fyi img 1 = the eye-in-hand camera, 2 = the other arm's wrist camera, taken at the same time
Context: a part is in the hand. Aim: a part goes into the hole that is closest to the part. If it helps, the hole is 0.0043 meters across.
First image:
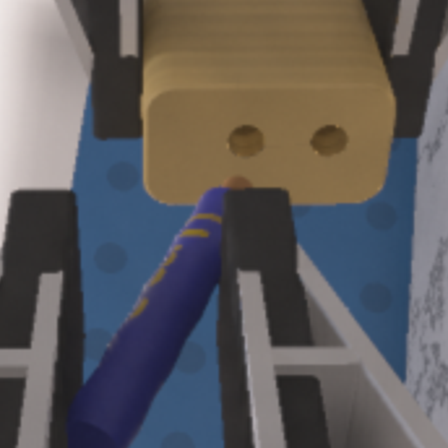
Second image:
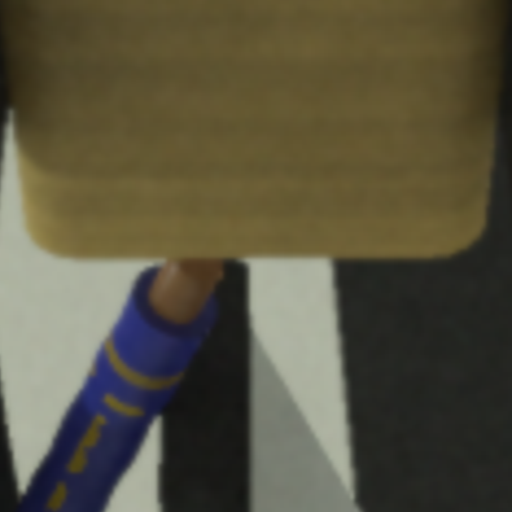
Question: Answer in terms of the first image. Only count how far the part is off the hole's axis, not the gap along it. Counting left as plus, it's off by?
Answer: 1.5 mm

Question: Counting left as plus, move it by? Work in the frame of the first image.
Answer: -1.5 mm

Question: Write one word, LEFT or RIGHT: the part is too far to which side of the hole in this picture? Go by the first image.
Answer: LEFT

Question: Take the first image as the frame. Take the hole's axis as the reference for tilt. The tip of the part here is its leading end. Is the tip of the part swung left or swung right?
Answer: It's swung right.

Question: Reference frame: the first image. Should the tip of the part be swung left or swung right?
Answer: It should be swung left.

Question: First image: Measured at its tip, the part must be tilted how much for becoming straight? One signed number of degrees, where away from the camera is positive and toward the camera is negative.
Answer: -5°

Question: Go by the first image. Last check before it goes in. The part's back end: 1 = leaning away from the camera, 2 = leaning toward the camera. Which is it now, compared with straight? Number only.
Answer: 2
